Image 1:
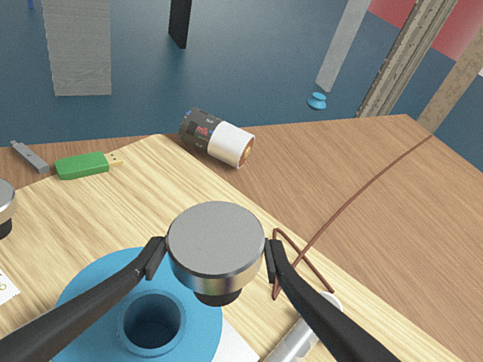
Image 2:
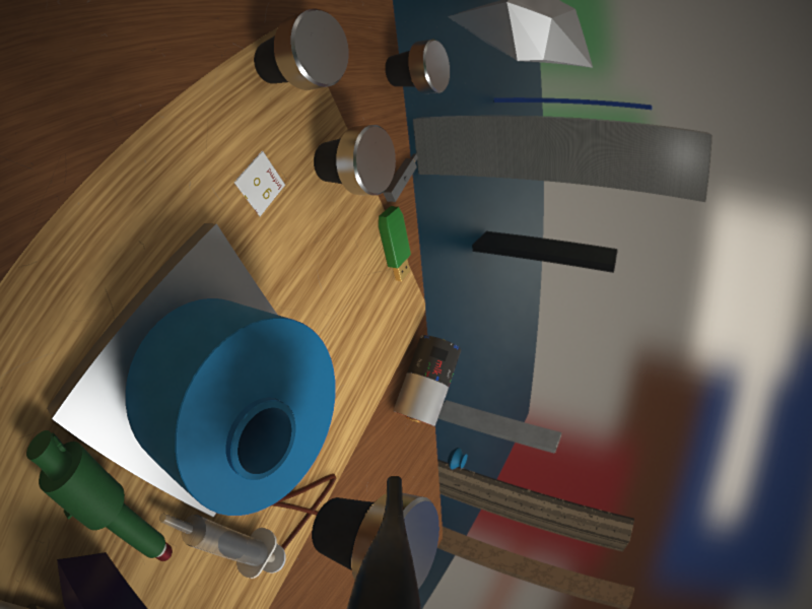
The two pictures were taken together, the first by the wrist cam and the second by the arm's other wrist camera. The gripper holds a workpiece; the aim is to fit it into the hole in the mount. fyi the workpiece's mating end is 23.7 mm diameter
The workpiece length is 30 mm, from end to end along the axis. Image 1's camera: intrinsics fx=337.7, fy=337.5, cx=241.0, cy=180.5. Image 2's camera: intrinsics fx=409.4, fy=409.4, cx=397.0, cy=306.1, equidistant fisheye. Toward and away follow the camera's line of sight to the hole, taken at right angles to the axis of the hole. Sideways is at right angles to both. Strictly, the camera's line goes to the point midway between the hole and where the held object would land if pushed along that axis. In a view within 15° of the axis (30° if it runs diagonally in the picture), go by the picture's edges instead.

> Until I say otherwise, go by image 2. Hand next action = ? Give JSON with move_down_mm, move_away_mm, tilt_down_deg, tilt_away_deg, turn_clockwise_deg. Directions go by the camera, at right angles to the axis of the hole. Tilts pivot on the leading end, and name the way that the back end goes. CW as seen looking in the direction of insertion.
{"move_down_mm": -13.5, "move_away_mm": -18.8, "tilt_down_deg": 9, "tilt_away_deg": 8, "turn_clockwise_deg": 0}
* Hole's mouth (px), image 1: [152, 319]
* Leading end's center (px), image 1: [217, 283]
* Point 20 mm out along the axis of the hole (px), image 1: [156, 296]
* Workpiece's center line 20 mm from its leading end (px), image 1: [216, 252]
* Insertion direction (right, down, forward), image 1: [-0.24, 0.72, 0.65]
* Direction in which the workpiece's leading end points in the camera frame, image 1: [-0.03, 0.74, 0.67]
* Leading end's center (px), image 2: [332, 526]
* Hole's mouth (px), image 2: [266, 441]
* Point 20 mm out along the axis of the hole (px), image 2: [310, 466]
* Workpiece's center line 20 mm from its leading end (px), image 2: [384, 543]
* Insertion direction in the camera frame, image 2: [-0.85, -0.18, 0.50]
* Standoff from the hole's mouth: 0.0264 m
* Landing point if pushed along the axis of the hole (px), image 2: [275, 492]
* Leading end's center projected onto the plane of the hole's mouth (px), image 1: [206, 313]
